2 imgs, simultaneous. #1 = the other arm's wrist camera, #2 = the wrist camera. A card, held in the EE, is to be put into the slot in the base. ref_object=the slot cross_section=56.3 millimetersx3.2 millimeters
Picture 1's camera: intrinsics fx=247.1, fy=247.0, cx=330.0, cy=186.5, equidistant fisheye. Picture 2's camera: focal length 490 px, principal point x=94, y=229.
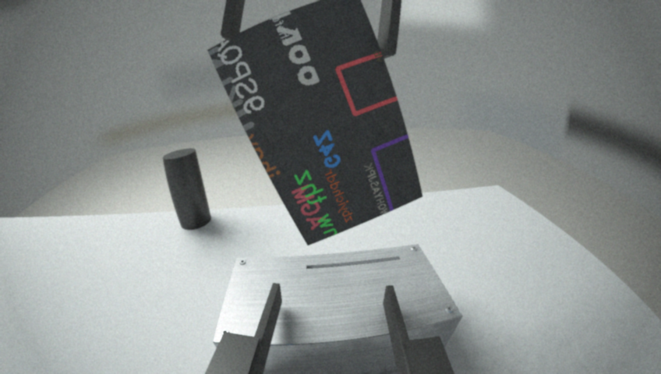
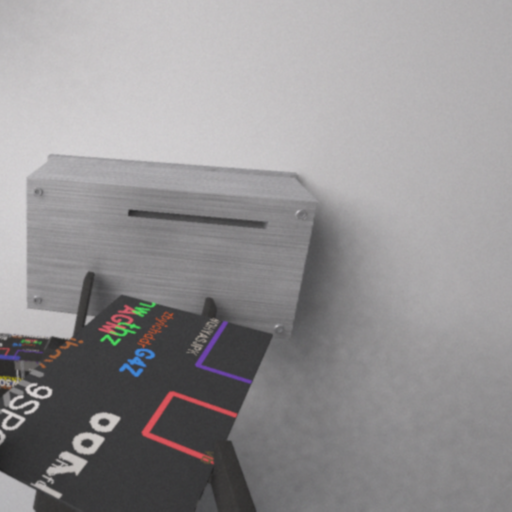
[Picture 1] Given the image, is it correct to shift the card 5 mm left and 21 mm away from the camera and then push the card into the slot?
No. Swing the card's tail end 19.7° right and 6.1° away from the camera, pivoting on its leading end. Twist it 2.1° clockwise, as seen from its tail end. Then make that move, and push it straight in.
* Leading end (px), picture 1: x=366, y=221
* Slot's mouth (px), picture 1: x=354, y=263
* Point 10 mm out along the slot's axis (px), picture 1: x=355, y=250
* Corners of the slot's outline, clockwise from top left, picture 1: x=306, y=265, x=399, y=256, x=400, y=259, x=306, y=269
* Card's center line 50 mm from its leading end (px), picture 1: x=321, y=108
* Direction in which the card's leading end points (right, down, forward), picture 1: [0.36, 0.83, 0.43]
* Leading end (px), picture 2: x=191, y=313
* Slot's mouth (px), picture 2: x=196, y=219
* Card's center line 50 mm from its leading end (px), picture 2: x=126, y=394
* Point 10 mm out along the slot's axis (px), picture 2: x=197, y=226
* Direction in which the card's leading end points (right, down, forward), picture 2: [0.50, -0.28, 0.82]
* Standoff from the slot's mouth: 42 mm
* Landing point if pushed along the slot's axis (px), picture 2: x=189, y=266
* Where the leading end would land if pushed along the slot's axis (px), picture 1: x=361, y=289
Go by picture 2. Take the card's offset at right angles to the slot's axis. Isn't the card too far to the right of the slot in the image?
No
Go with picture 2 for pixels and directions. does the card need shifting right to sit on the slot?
yes
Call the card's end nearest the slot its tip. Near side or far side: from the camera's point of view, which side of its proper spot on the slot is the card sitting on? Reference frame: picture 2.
Far side
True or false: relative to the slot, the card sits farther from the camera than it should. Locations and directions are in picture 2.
True
